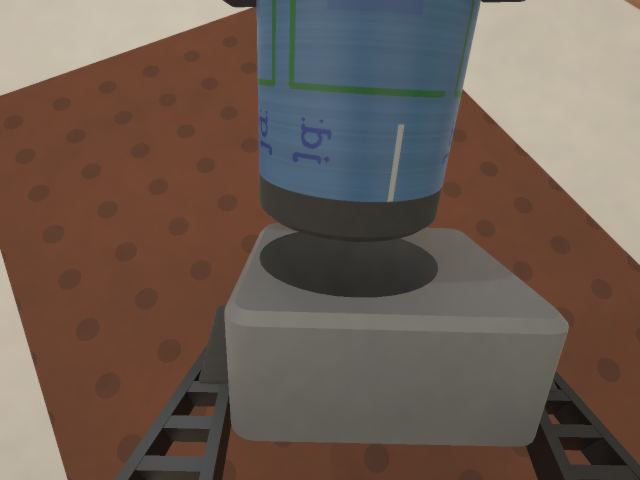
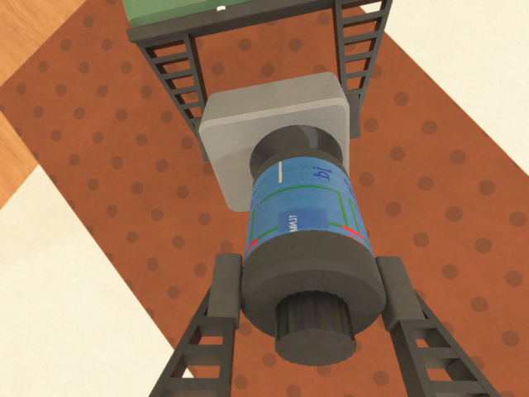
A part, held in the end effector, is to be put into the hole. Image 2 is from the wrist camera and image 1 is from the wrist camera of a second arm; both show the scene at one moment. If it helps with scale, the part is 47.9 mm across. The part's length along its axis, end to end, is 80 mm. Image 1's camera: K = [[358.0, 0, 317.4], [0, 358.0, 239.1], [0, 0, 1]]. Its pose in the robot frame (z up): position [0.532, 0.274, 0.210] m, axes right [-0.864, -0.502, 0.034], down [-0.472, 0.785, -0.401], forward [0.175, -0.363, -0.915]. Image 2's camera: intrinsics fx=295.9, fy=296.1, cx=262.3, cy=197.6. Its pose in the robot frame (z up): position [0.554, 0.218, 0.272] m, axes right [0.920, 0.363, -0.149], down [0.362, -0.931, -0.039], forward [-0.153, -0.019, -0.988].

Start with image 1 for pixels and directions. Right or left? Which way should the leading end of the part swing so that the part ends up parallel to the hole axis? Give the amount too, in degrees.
Right, 2°
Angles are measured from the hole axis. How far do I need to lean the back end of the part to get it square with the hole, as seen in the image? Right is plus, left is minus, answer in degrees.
-2°
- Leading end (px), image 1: (346, 208)
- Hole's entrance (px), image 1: (347, 255)
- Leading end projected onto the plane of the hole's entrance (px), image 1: (343, 249)
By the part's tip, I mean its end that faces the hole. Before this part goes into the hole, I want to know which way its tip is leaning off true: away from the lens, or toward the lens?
Away from the lens
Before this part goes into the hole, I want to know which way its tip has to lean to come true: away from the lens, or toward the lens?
Toward the lens
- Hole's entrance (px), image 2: (295, 166)
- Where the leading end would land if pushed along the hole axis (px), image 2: (298, 171)
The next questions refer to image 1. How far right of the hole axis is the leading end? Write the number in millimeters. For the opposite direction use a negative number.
-1
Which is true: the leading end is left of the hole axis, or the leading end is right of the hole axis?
Left
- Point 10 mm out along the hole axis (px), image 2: (297, 178)
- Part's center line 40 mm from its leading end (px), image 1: (361, 46)
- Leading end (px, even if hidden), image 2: (300, 187)
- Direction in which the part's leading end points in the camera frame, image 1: [-0.05, 0.90, 0.42]
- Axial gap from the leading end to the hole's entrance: 13 mm
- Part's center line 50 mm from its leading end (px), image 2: (307, 267)
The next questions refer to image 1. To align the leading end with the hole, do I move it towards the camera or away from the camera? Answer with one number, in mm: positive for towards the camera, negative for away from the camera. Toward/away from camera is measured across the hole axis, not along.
4
